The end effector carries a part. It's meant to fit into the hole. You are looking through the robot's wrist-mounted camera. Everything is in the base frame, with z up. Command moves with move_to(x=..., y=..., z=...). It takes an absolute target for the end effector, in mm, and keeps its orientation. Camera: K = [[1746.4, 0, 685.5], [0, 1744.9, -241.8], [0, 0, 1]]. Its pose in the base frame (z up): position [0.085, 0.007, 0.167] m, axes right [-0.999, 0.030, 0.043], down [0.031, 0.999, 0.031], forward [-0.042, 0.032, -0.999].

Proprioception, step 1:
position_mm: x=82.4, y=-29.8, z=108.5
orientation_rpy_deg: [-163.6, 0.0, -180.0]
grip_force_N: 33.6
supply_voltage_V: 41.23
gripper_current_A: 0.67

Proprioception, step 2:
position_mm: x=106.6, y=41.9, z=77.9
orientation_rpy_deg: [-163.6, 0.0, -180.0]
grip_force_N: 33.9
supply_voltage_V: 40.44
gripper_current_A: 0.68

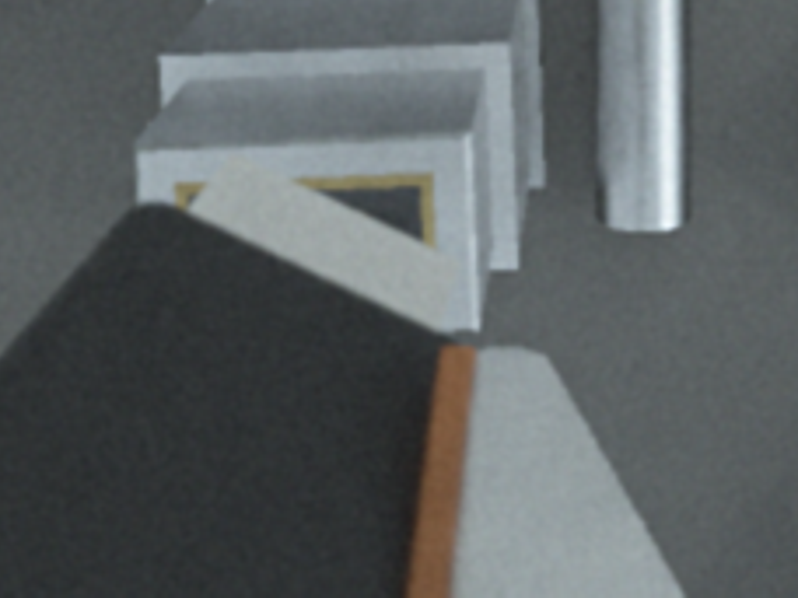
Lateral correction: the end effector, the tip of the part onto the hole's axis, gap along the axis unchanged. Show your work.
Now at x=106.6, y=41.9, z=77.9
Move by x=3.7, y=4.7, z=-0.4
x: 106.6 + 3.7 = 110.3
y: 41.9 + 4.7 = 46.6
z: 77.9 - 0.4 = 77.5
Final answer: move_to(x=110.3, y=46.6, z=77.5)
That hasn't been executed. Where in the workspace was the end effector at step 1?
x=82.4, y=-29.8, z=108.5
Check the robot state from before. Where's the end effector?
x=106.6, y=41.9, z=77.9
